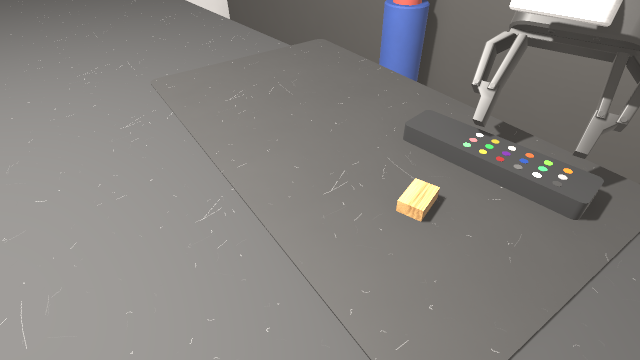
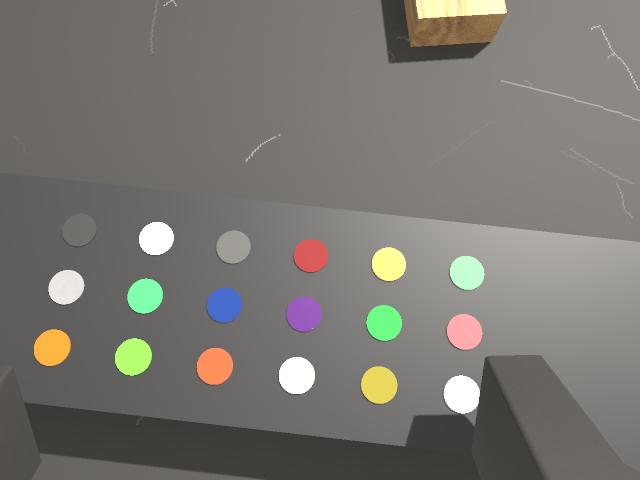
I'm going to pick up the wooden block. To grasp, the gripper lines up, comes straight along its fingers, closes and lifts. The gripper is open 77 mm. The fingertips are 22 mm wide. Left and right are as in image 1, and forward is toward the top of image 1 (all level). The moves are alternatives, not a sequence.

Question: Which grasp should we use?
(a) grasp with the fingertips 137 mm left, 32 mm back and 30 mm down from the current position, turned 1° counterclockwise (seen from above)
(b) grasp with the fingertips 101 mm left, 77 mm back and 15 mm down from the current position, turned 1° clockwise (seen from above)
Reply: (b)

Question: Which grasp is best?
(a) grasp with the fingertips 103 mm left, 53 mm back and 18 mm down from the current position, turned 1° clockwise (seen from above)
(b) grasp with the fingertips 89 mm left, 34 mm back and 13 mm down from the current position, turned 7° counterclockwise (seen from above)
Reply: (a)

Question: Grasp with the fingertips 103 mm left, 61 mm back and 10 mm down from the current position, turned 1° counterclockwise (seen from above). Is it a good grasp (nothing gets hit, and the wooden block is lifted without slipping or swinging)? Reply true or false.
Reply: false

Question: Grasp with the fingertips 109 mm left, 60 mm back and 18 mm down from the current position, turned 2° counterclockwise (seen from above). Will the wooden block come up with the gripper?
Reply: Yes

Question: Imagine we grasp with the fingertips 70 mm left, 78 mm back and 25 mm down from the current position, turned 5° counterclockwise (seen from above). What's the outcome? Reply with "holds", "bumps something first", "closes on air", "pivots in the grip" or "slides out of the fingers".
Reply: bumps something first

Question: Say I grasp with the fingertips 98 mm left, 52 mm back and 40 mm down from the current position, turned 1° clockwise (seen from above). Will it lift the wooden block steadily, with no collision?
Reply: No

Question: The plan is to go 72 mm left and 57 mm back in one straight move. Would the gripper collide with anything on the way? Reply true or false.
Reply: false

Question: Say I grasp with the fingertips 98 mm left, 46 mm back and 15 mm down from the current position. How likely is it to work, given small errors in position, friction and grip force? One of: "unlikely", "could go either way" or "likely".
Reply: could go either way
